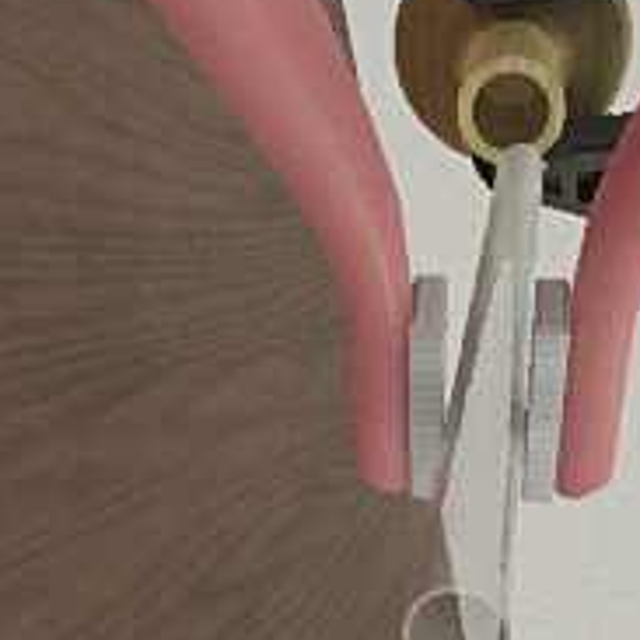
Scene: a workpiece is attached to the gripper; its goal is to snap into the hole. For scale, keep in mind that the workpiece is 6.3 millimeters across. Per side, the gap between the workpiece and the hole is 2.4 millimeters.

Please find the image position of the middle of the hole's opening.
[510, 111]
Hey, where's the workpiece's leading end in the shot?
[520, 166]
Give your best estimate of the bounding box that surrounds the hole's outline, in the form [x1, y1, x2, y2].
[471, 71, 550, 151]
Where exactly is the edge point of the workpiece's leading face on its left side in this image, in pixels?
[498, 165]
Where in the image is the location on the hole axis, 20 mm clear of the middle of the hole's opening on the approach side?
[510, 145]
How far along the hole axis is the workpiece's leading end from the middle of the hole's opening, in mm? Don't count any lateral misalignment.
Can't tell exactly from nearly end-on: probably 0 to 22 mm. A look from the side would help.
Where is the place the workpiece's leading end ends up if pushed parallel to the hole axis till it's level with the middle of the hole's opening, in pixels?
[520, 160]
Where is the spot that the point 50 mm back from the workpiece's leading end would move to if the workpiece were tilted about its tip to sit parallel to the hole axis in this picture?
[522, 278]
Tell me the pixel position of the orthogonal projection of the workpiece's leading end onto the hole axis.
[510, 117]
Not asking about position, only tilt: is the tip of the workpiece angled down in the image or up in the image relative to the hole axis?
Down
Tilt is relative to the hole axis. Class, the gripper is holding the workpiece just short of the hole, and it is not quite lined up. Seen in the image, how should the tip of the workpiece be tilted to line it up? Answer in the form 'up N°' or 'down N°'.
up 3°
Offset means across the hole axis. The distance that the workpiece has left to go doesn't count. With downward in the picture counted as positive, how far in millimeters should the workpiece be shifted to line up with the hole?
-6.8 mm
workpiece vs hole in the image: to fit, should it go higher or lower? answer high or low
high
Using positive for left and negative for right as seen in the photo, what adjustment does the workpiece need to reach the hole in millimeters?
+1.8 mm
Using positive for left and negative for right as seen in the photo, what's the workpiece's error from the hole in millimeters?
-1.8 mm
